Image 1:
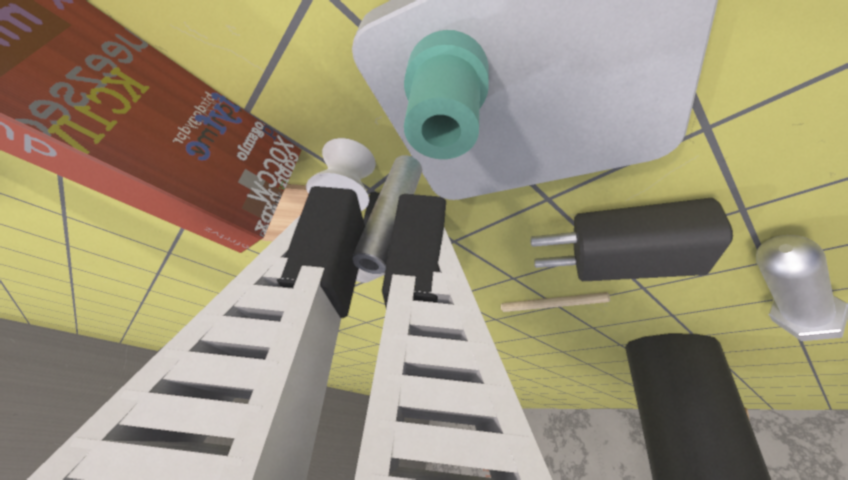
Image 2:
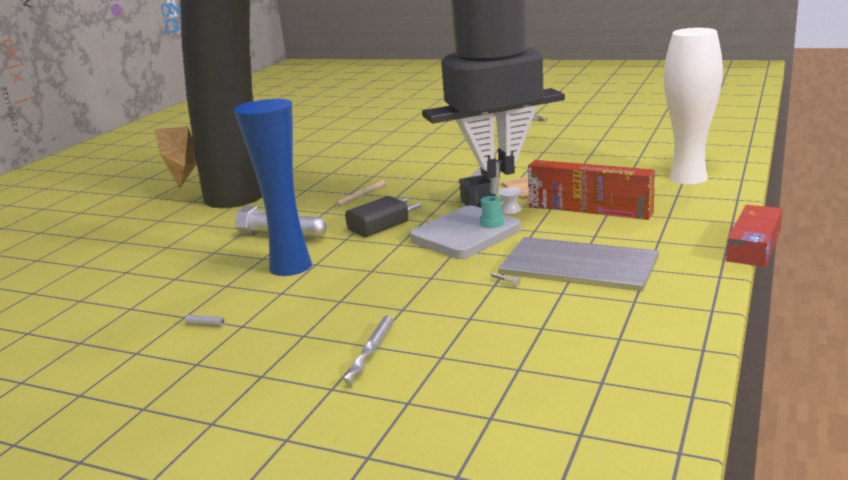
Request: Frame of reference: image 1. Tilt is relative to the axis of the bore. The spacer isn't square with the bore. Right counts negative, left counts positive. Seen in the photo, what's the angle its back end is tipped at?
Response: 8°

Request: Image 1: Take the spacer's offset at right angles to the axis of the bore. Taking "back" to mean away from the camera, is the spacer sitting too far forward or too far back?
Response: too far back

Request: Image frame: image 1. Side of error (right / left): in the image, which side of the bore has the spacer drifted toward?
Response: Left

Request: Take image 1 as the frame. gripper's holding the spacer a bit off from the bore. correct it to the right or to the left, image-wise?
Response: to the right

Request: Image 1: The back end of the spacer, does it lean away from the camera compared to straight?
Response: No
